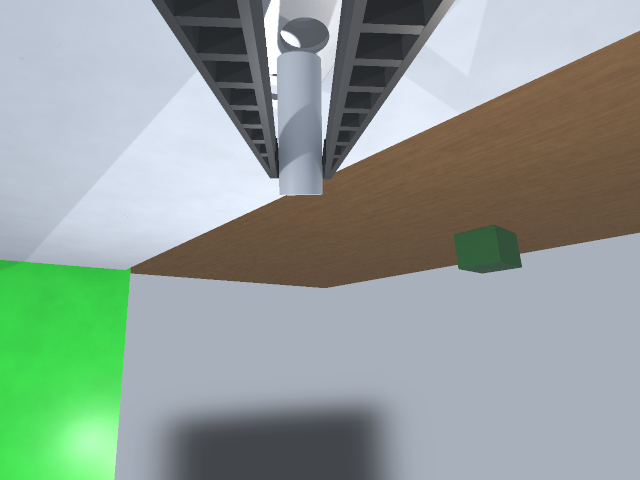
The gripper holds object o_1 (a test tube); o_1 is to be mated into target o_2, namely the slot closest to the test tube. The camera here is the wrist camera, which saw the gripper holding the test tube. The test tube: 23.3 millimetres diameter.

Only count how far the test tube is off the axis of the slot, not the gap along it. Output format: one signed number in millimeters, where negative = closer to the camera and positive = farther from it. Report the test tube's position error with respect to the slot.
8.5

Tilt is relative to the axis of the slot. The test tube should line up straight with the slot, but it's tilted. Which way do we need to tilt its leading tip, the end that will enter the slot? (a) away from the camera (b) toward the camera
a

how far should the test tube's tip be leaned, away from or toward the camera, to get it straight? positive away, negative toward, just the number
+20°

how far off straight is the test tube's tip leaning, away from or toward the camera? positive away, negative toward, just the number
-20°

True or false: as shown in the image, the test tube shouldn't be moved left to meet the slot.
True

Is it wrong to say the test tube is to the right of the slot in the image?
Yes

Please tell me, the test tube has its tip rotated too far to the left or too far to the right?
Too far to the right.
